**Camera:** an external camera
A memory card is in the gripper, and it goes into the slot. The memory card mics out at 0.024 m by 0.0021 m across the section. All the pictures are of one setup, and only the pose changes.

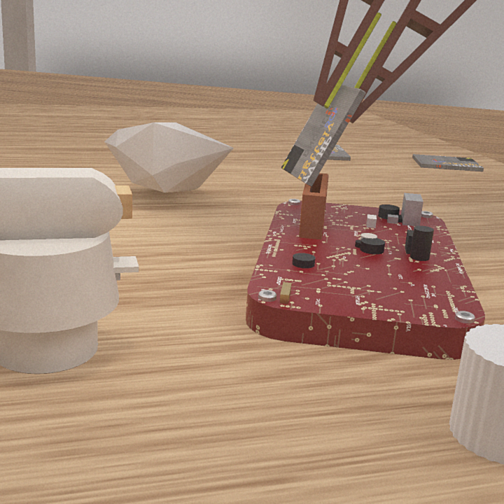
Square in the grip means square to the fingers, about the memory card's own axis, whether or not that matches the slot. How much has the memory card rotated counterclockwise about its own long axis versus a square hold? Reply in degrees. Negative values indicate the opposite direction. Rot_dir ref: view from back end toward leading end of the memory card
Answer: 23.2

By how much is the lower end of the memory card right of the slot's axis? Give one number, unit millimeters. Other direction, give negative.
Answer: -7

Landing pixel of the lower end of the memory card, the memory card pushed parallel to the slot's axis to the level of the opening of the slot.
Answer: (295, 179)

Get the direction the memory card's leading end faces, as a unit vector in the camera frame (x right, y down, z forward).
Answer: [-0.49, 0.86, 0.14]

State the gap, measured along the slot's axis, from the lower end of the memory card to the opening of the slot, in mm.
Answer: 1 mm

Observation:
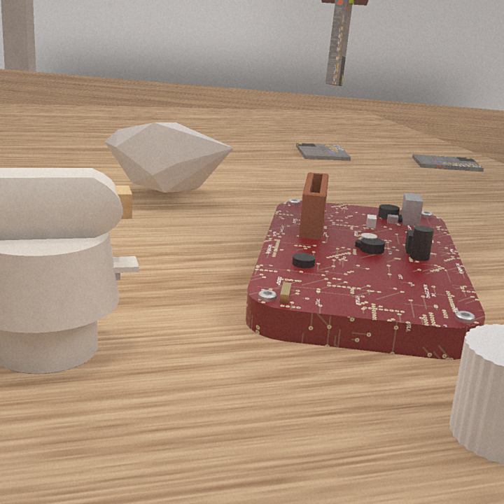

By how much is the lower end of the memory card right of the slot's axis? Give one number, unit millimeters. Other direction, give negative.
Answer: 3

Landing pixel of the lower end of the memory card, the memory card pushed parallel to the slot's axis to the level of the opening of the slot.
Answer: (324, 181)

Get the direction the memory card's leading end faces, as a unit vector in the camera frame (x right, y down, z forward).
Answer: [-0.10, 0.97, 0.23]

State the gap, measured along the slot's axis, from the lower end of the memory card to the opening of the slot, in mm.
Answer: 30 mm

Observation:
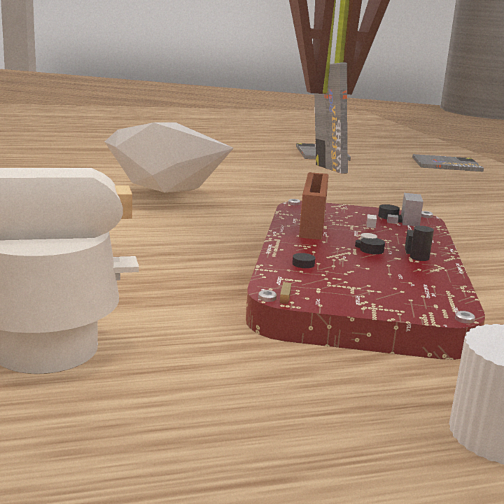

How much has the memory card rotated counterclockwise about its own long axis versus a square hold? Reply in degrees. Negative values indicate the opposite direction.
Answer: -0.3

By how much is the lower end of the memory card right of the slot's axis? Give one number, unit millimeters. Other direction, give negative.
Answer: 4

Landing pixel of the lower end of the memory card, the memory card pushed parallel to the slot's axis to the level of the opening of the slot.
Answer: (329, 182)

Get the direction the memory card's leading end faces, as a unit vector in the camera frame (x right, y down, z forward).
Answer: [0.04, 0.97, 0.24]

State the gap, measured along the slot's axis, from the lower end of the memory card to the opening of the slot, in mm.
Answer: 4 mm

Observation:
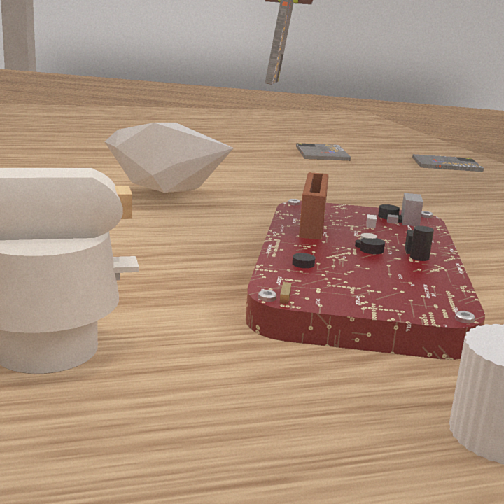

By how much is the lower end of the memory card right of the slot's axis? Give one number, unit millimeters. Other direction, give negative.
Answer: -16

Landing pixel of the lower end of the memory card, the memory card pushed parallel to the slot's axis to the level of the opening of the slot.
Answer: (265, 176)

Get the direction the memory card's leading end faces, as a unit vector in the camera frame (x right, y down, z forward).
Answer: [-0.19, 0.94, 0.28]

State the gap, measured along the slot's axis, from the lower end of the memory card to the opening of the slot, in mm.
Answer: 29 mm

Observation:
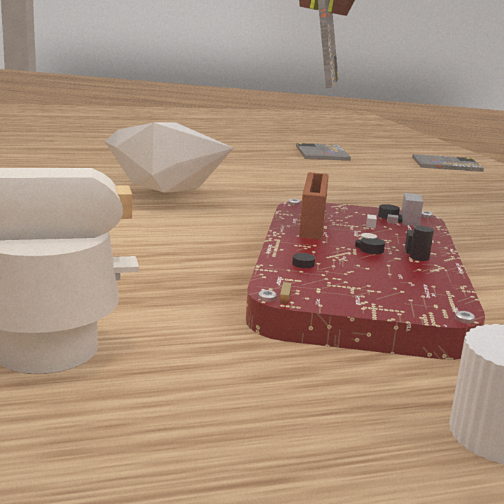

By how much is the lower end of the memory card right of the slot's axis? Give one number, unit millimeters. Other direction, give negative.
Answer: 2

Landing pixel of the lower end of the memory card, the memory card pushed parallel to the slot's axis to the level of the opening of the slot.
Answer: (324, 164)

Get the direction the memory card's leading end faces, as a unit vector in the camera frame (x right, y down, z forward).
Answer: [0.12, 0.94, 0.30]

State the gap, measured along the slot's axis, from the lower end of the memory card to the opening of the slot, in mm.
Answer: 28 mm

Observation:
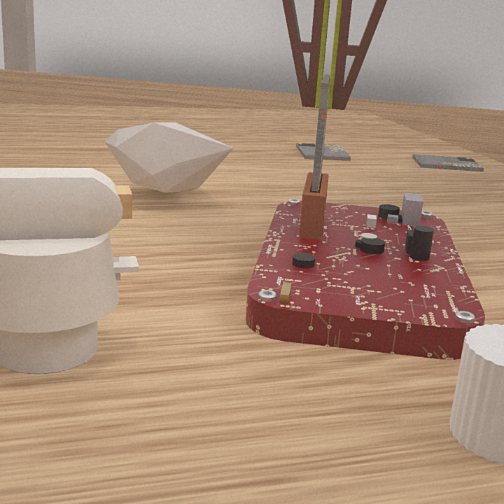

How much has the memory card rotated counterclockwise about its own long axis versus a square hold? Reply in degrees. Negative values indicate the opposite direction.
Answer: 0.0

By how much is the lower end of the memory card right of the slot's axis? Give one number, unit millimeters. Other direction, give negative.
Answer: 0

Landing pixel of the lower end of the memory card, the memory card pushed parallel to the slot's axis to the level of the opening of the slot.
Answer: (316, 182)

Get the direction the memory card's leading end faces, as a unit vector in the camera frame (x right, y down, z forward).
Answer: [-0.06, 0.94, 0.34]

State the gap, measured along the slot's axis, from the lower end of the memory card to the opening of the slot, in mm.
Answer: 0 mm

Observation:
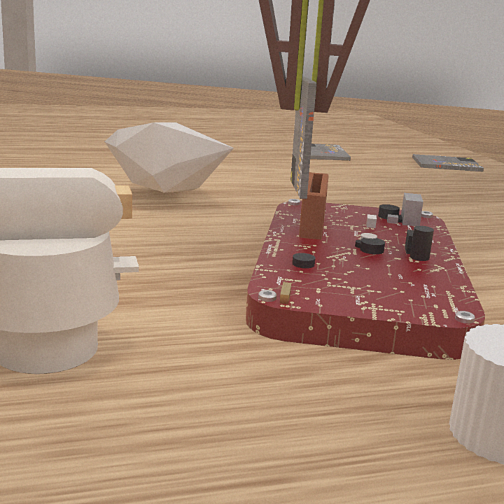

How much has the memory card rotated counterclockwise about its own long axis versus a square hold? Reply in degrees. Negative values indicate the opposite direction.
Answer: 10.6

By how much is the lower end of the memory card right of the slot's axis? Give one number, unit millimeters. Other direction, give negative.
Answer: -5

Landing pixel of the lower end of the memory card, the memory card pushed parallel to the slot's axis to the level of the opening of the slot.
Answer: (298, 191)

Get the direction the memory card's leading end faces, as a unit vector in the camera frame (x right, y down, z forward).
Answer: [-0.06, 0.95, 0.30]

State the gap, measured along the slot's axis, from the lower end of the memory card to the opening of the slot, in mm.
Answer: 1 mm

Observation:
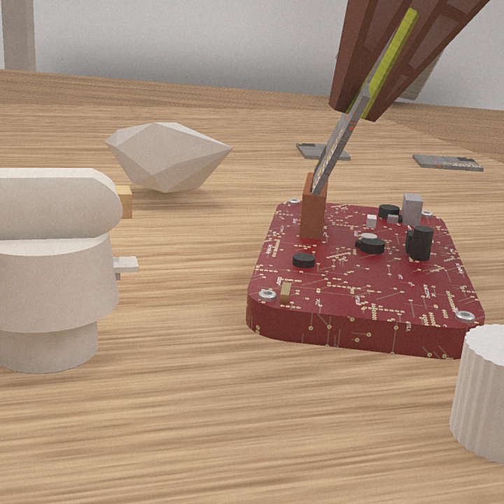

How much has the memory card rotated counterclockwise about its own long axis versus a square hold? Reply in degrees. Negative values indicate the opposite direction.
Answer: -30.4

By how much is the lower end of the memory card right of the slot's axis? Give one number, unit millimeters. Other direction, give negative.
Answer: 0

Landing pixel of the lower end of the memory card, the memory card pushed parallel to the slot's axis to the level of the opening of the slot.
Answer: (315, 188)

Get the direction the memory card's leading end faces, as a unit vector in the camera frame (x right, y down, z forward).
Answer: [-0.40, 0.80, 0.44]

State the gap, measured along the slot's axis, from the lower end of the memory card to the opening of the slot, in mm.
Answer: 2 mm
